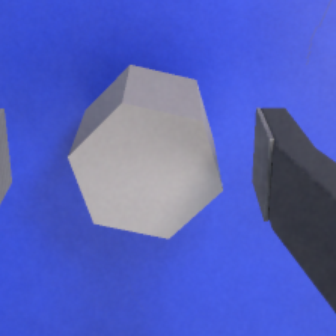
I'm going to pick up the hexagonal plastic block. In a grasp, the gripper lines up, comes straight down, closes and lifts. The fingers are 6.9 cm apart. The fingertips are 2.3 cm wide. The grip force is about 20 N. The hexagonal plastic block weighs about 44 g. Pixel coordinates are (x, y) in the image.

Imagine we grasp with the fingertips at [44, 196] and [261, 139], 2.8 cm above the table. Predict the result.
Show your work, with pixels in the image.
Way in: clear.
The fingers overlap it by 0.7 cm from their tips.
Width at the pads: 3.9 cm
Once gripped, the pads press on it head-on.
Weight: about 44 g
Center of mass: [148, 147], 0.2 cm horizontally from the middle of where it's gripped
The pads can hold that.
Answer: It's held firmly, and lifts cleanly.
